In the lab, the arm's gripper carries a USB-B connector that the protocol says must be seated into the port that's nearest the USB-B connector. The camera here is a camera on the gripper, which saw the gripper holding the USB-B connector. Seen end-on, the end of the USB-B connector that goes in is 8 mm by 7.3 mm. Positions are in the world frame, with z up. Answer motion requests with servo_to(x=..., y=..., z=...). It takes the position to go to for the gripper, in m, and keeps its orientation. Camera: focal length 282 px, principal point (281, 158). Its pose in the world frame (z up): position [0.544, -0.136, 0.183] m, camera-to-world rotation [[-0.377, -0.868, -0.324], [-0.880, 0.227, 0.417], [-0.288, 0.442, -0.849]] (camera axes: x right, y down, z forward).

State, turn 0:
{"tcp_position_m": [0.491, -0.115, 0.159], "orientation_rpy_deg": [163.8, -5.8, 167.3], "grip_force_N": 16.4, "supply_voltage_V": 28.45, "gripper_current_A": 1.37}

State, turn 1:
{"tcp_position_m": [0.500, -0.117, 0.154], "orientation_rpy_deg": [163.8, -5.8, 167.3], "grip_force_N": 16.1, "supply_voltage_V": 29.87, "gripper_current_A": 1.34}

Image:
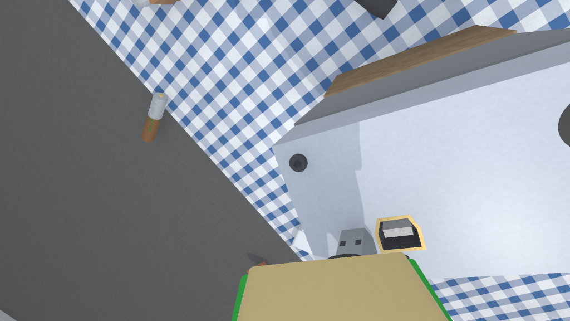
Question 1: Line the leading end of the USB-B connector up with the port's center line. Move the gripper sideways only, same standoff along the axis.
servo_to(x=0.500, y=-0.127, z=0.154)
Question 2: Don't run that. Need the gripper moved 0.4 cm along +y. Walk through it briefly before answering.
Now at [0.500, -0.117, 0.154]
Move by [0.000, 0.004, 0.000]
x: 0.500 + 0.000 = 0.500
y: -0.117 + 0.004 = -0.113
z: 0.154 + 0.000 = 0.154
Answer: servo_to(x=0.500, y=-0.113, z=0.154)
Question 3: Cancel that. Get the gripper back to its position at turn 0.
servo_to(x=0.491, y=-0.115, z=0.159)
